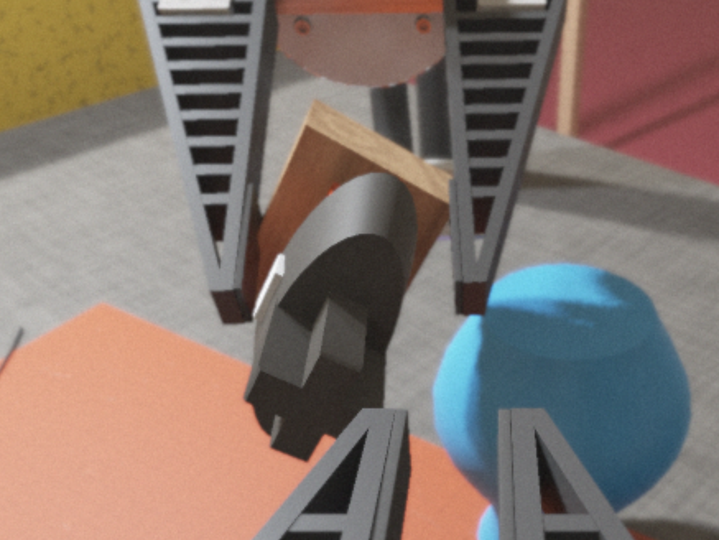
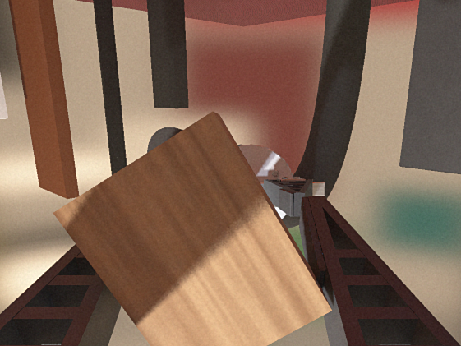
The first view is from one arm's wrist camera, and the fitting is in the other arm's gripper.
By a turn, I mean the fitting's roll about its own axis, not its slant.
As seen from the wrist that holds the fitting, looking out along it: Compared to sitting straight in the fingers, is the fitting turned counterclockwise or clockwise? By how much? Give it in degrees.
31.1 degrees counterclockwise
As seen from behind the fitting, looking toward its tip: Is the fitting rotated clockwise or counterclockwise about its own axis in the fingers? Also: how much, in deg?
31.1 degrees counterclockwise
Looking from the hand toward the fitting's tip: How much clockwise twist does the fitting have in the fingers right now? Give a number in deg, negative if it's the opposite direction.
-31.1
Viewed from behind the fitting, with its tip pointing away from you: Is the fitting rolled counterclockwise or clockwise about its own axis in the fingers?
counterclockwise
